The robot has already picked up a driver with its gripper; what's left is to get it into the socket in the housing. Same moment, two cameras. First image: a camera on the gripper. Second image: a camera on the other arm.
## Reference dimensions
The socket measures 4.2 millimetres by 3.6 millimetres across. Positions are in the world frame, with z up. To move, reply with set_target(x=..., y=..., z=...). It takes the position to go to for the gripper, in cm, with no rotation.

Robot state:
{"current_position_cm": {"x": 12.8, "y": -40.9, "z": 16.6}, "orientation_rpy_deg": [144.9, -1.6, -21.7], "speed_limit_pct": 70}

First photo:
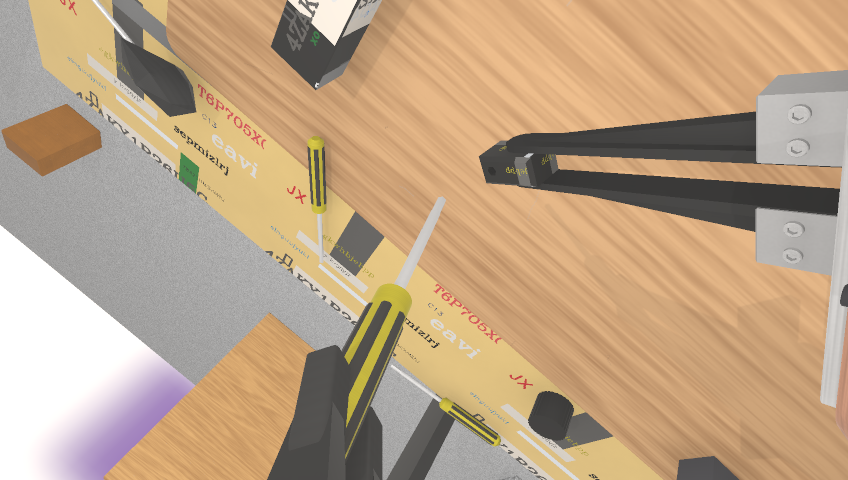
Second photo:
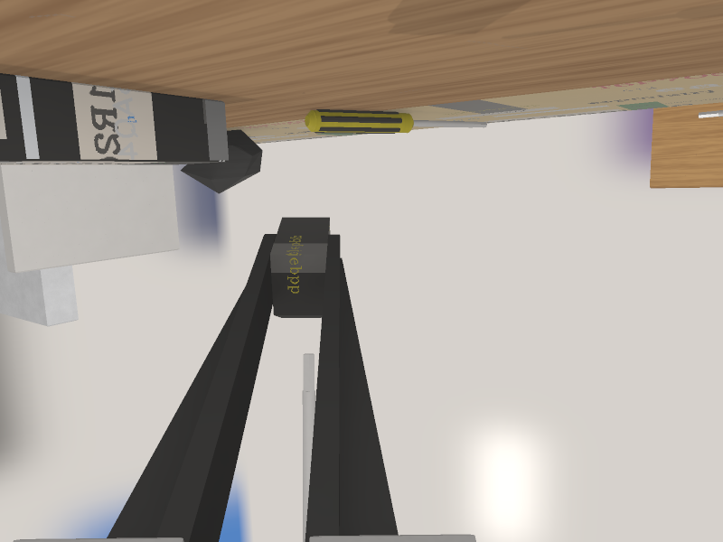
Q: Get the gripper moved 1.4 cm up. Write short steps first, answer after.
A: Now at {"x": 12.8, "y": -40.9, "z": 16.6}
Move by {"x": 0.0, "y": 0.0, "z": 1.4}
x: 12.8 + 0.0 = 12.8
y: -40.9 + 0.0 = -40.9
z: 16.6 + 1.4 = 18.0
Answer: set_target(x=12.8, y=-40.9, z=18.0)
